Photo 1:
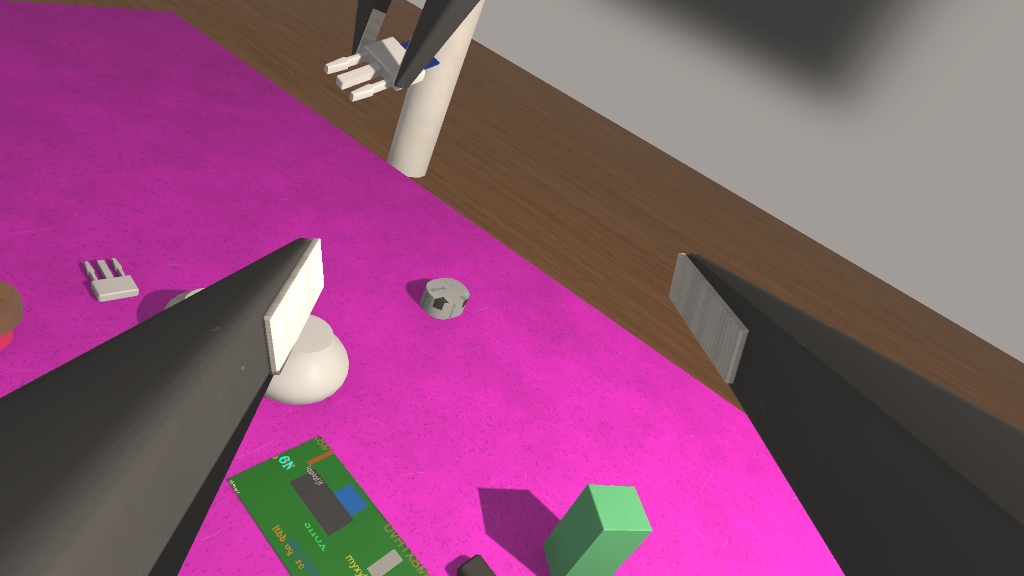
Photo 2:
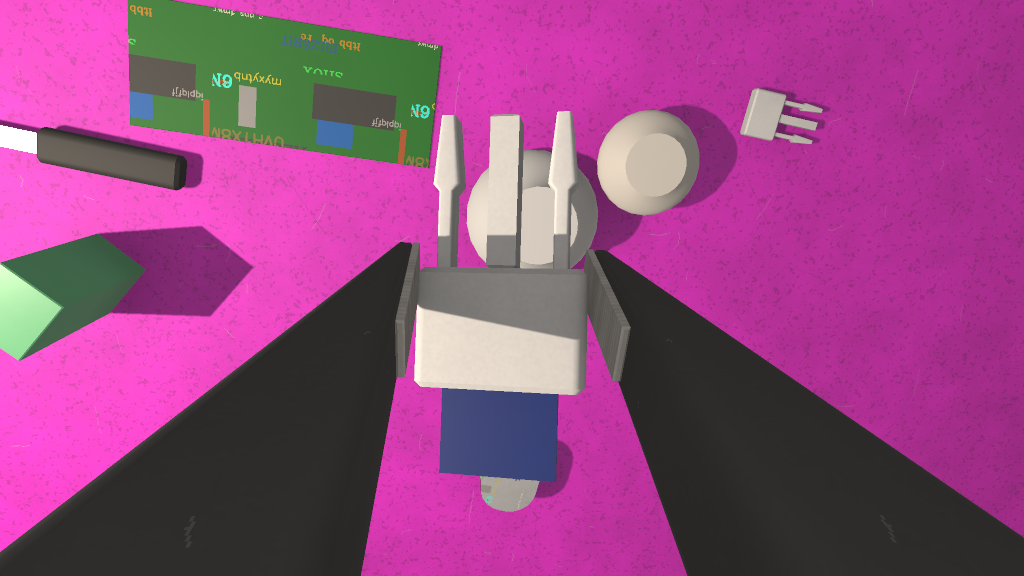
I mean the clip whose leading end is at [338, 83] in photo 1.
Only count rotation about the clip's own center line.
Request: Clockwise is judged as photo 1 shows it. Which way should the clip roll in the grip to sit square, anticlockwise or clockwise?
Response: anticlockwise
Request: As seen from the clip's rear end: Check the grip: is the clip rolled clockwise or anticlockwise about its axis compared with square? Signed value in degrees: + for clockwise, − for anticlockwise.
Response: -15
